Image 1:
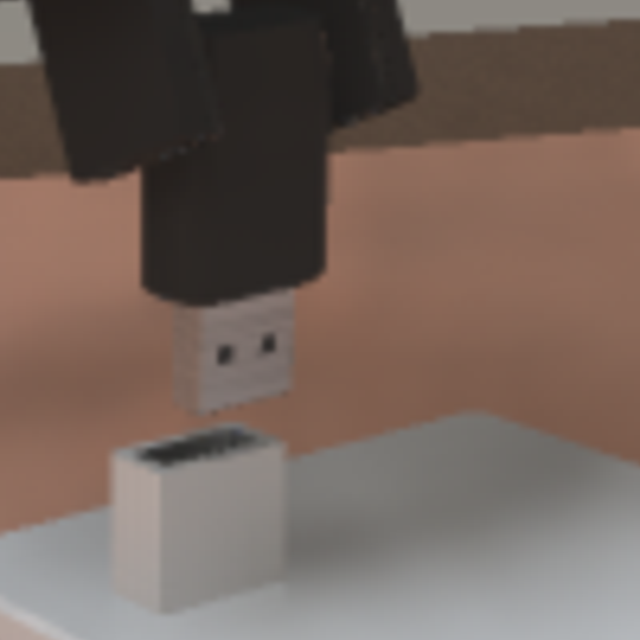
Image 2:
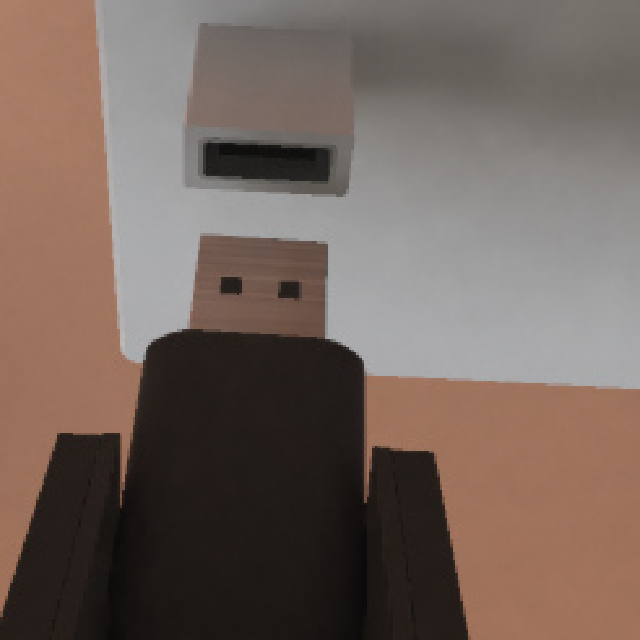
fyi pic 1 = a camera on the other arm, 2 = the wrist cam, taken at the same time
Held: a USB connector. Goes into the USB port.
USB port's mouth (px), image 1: [198, 447]
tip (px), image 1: [232, 398]
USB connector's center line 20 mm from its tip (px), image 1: [235, 203]
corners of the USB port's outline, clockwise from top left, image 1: [134, 453], [230, 429], [260, 440], [164, 465]
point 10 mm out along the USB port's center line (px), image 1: [197, 352]
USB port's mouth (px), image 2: [267, 162]
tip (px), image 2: [263, 250]
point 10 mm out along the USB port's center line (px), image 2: [262, 243]
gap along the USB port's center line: 6.5 mm
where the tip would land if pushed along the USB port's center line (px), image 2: [266, 198]
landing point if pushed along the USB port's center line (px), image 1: [232, 460]
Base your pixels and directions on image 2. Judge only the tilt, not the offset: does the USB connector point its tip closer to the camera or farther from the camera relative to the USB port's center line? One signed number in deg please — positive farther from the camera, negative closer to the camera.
-2.3
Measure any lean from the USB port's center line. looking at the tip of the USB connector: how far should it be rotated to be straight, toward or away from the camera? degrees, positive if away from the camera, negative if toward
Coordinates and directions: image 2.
+2.3°
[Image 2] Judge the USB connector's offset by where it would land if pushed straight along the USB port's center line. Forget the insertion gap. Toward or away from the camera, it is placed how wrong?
Too far away from the camera
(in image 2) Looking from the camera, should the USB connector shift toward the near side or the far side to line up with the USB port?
Near side
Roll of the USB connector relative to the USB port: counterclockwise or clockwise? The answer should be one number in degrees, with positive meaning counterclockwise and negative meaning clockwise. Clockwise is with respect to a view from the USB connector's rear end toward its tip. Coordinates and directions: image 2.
0.0
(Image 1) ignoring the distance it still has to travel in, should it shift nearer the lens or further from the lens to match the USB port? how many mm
further from the lens, 4.1 mm
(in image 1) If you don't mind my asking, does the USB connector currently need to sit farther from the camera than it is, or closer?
farther
